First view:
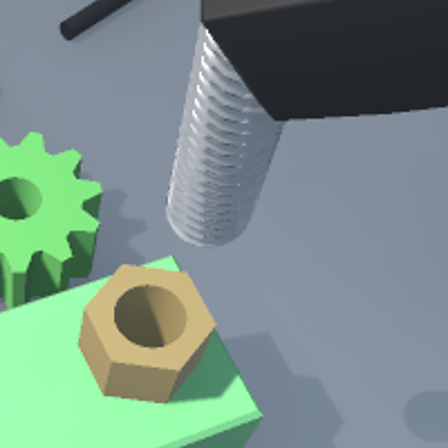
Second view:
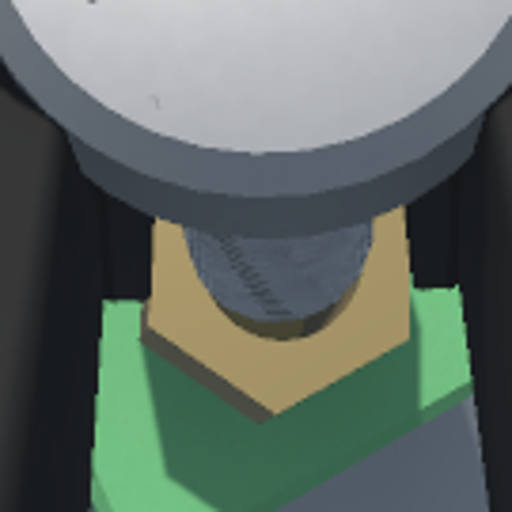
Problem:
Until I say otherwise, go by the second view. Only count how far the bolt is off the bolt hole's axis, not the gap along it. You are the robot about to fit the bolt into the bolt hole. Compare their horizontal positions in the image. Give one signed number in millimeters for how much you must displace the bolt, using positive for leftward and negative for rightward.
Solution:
-4.0 mm
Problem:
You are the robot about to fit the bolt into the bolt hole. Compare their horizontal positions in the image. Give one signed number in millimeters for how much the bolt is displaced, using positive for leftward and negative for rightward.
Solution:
+4.0 mm
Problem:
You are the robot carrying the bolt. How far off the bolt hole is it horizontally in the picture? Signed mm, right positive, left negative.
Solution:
-4.0 mm
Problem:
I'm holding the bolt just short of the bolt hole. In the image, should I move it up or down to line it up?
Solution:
up
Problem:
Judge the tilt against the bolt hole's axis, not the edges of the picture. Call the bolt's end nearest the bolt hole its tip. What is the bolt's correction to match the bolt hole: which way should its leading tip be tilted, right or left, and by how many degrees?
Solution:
Left, 7 degrees
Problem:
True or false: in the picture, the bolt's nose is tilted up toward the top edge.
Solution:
False
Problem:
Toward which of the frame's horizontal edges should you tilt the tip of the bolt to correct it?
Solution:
Toward the top edge
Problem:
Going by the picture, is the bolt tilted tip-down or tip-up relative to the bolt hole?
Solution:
tip-down
